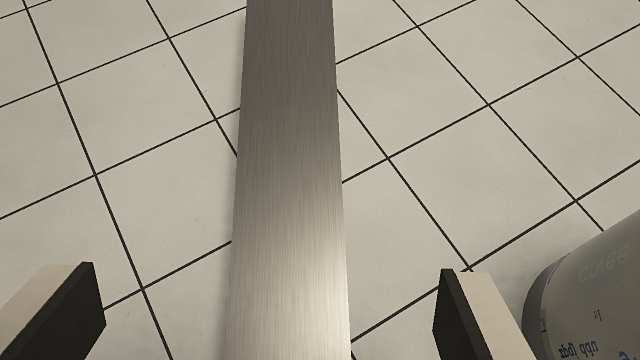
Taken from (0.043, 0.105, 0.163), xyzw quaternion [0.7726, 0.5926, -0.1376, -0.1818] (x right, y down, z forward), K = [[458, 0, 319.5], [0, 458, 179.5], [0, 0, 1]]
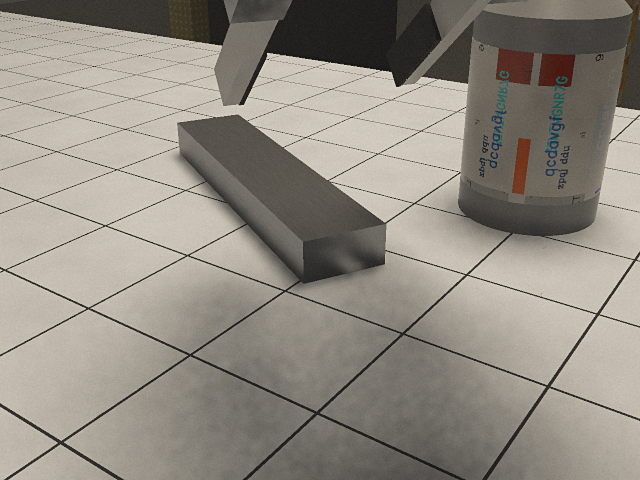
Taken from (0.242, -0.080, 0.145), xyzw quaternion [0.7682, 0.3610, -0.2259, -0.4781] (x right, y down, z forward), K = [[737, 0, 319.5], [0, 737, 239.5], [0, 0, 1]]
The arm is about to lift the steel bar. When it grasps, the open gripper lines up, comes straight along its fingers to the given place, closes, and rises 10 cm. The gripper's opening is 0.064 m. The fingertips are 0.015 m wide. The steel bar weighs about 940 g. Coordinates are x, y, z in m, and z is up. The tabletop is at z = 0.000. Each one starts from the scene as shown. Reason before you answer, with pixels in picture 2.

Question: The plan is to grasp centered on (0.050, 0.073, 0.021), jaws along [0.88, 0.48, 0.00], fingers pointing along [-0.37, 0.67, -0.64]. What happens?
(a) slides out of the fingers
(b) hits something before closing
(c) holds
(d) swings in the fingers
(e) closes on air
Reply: Open fingertips: (231, 234) and (389, 262)
Their height above the table: 0.021 m
Way in: clear.
Between the pads: nothing. They close 0.008 m short of it.
Answer: e

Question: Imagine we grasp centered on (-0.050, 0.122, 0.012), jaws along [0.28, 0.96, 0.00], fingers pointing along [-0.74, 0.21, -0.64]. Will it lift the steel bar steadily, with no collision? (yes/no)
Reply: Open fingertips: (198, 177) and (317, 159)
Their height above the table: 0.012 m
Way in: clear.
The fingers overlap it by 0.020 m from their tips.
Width at the pads: 0.037 m
Once gripped, the pads press on it head-on.
Weight: about 940 g
Center of mass: (264, 182)
The pads can hold that.
Answer: yes

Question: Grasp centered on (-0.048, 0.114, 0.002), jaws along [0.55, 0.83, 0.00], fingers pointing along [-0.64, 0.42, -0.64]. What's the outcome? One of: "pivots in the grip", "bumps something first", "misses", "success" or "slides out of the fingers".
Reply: Open fingertips: (187, 192) and (313, 187)
Their height above the table: 0.002 m
Way in: a finger hits the steel bar at (323, 179).
Answer: bumps something first
